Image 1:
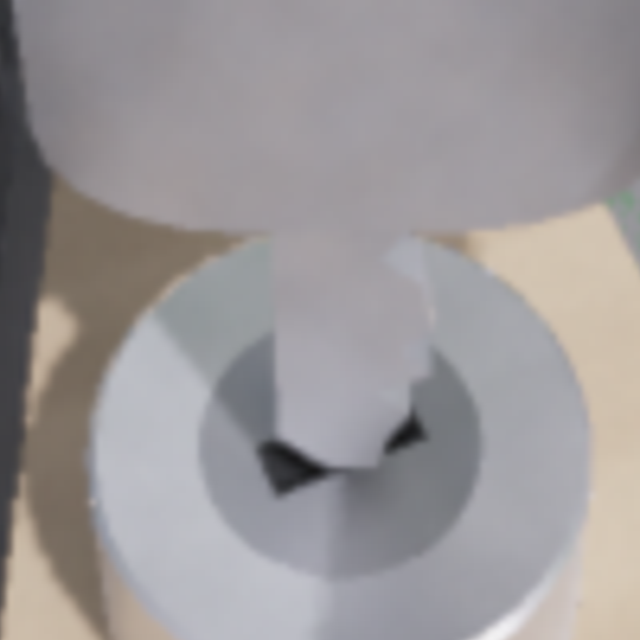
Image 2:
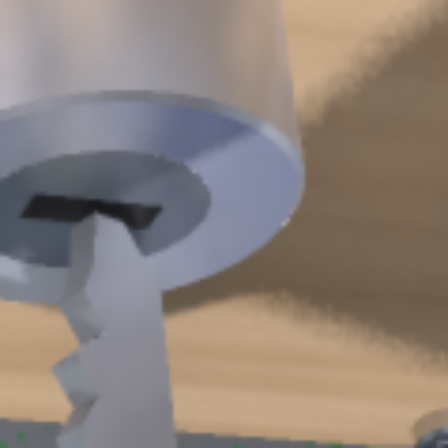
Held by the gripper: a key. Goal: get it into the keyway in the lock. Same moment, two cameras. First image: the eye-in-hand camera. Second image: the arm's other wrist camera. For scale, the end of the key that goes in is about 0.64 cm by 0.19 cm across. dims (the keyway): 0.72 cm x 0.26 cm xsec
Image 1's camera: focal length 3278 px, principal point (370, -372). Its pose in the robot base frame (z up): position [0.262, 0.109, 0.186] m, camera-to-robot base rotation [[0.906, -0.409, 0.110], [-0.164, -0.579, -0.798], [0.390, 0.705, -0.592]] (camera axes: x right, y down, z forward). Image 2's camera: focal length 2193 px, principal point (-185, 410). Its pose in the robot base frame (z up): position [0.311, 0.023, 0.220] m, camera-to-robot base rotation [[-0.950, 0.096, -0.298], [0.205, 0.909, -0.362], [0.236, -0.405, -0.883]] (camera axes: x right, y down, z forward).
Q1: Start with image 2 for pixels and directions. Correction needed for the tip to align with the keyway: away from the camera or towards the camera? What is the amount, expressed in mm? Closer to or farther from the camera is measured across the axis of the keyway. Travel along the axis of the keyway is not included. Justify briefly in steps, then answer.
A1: Image 2: tip at (96, 225), keyway at (91, 211)
Image 1: tip at (354, 447), keyway at (340, 443)
Let g be the gap along the axis, d the offset away from image 2's camera, and s the offset to the right in image 2
s ≈ 0.2 mm
In image 2 it looks 0.7 mm out along the axis: 0.88 g + 0.48 d = 0.7
In image 1 it looks 0.6 mm across the axis (right is positive): -0.71 d - 0.71 s = 0.6
Solving: g = 1.4 mm, d = -1.0 mm
=> 1.0 mm away
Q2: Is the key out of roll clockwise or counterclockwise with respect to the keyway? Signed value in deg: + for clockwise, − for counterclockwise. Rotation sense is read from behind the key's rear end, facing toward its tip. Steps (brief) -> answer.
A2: Across its tip, its midline runs from (84, 232) to (109, 218)
Matched to the keyway, that would run from (90, 234) to (103, 216)
So it's rolled about 23° clockwise
=> +23
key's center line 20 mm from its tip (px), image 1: (354, 212)
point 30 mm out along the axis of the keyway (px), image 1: (337, 72)
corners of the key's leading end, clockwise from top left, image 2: (70, 228), (95, 213), (123, 223), (98, 237)
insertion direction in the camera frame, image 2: [-0.03, -0.91, 0.41]
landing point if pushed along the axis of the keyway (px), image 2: (94, 201)
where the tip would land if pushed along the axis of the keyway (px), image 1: (354, 462)
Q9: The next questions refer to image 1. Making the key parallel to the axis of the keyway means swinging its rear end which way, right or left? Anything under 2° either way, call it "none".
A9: none
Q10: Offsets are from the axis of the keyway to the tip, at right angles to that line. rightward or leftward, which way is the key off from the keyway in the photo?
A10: rightward
